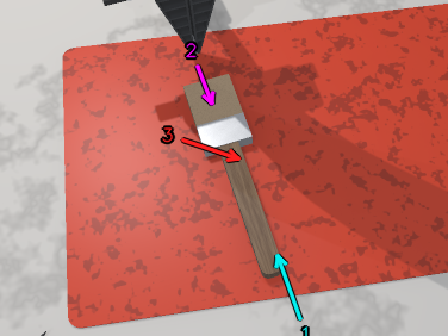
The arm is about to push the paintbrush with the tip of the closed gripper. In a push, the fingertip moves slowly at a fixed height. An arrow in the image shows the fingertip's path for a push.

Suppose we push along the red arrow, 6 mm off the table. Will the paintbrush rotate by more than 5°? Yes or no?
No
